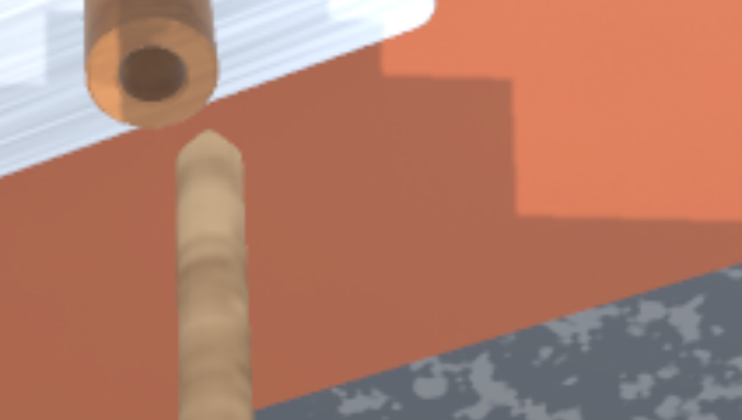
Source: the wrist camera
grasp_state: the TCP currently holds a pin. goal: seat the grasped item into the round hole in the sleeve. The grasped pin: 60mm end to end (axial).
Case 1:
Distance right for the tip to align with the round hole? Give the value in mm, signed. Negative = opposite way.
-4.1
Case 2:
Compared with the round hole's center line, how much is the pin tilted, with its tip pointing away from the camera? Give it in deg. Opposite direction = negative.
-2
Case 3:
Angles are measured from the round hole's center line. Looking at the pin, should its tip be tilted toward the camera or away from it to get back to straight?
away
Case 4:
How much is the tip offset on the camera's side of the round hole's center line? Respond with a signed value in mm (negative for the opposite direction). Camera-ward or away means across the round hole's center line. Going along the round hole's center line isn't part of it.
-1.3
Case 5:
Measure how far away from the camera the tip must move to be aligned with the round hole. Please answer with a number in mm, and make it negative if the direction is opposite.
-1.3
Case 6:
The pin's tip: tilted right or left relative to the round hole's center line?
right
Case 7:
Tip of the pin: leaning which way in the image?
Right
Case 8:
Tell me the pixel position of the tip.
(208, 136)
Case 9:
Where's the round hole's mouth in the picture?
(152, 77)
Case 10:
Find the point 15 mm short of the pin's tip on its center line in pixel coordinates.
(212, 274)
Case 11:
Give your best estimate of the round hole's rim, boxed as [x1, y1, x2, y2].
[118, 49, 185, 104]
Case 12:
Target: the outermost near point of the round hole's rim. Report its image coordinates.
(149, 50)
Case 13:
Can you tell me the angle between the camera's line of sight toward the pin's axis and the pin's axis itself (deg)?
41
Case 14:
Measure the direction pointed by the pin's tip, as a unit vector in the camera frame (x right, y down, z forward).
[0.02, -0.76, 0.65]
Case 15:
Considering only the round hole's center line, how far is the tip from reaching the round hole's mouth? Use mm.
6.5 mm
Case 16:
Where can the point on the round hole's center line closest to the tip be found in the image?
(155, 128)
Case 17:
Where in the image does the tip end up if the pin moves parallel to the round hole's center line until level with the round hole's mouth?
(204, 86)
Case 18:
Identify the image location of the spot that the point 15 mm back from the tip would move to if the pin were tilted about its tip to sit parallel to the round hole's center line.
(221, 268)
